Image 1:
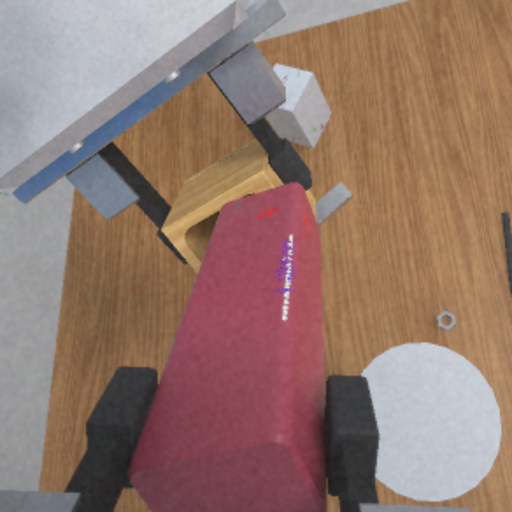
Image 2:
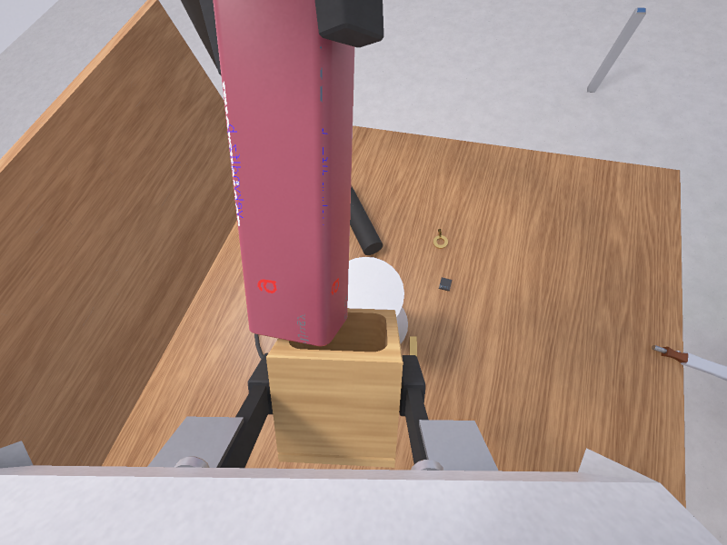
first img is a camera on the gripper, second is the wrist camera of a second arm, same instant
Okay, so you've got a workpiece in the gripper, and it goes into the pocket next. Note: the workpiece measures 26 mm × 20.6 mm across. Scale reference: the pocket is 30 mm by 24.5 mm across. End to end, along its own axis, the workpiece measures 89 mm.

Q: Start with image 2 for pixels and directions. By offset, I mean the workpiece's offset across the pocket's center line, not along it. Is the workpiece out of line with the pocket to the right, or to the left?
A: left
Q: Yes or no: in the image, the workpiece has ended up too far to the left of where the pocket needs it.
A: Yes
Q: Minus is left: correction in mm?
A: 12.8 mm
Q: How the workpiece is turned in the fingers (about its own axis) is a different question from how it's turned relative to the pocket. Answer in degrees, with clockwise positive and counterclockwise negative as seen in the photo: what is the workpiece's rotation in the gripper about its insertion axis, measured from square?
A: -22°
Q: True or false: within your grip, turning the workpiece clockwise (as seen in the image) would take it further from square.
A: False
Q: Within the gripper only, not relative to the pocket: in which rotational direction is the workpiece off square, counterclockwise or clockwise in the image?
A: Counterclockwise
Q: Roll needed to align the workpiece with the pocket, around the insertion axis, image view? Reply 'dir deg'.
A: ccw 12
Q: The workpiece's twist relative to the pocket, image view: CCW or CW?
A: CW
